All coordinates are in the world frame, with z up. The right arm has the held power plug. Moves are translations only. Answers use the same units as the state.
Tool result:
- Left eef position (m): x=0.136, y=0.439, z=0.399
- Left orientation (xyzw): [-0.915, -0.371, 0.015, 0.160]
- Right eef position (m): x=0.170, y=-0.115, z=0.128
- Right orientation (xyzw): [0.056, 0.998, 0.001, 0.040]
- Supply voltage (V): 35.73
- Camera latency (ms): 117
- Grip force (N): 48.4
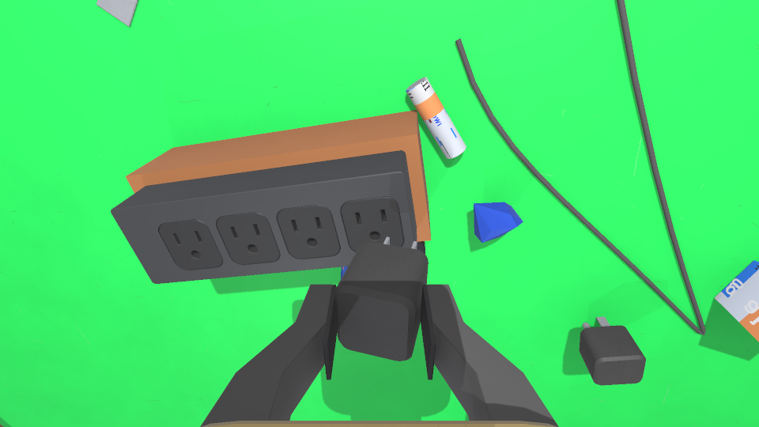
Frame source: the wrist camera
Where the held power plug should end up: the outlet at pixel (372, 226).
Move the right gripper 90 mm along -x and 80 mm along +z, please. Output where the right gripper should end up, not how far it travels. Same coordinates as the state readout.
x=0.080, y=-0.115, z=0.208
